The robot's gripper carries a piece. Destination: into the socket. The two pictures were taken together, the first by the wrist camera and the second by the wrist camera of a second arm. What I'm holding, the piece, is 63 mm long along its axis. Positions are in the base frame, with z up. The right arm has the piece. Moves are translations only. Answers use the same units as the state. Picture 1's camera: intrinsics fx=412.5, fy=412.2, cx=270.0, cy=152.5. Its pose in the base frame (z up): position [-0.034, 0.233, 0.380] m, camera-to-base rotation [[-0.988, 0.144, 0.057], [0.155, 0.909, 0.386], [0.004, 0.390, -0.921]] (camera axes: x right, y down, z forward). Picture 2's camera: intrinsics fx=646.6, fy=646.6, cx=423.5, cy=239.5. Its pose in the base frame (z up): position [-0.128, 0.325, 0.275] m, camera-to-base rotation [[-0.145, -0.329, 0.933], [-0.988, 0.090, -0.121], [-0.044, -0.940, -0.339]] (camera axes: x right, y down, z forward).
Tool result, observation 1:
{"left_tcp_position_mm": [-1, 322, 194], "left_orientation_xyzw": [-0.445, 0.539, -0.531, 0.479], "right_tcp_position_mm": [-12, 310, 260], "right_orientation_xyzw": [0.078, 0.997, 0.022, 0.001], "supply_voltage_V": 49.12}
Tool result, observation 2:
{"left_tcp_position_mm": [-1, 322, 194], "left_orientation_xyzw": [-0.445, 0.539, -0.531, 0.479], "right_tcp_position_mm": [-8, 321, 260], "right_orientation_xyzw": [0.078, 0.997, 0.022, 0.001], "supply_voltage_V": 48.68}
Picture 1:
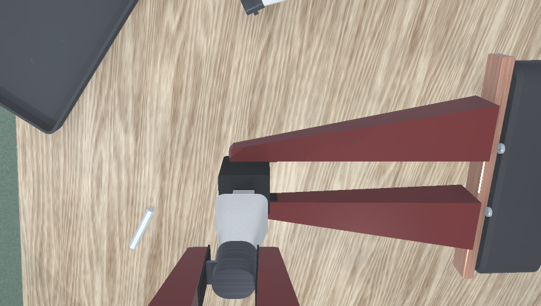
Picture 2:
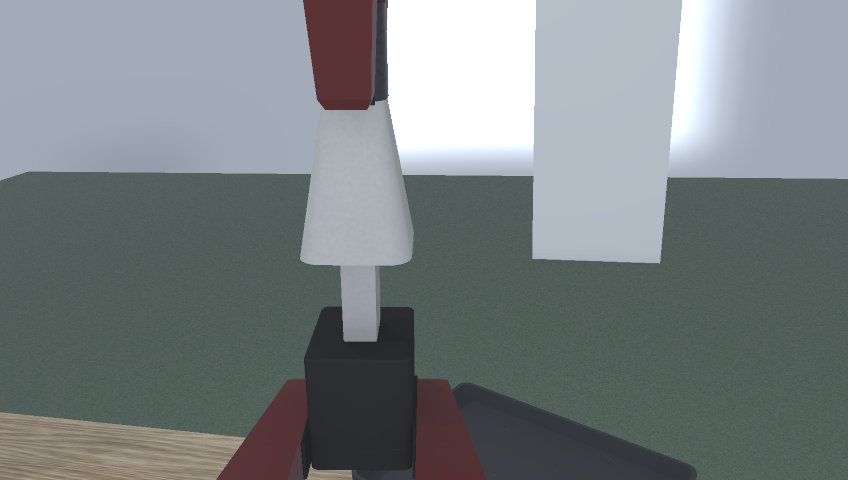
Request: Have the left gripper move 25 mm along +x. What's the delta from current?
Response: [25, 0, 0]

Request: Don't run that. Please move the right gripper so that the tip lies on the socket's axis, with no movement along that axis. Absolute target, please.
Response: [-8, 321, 260]
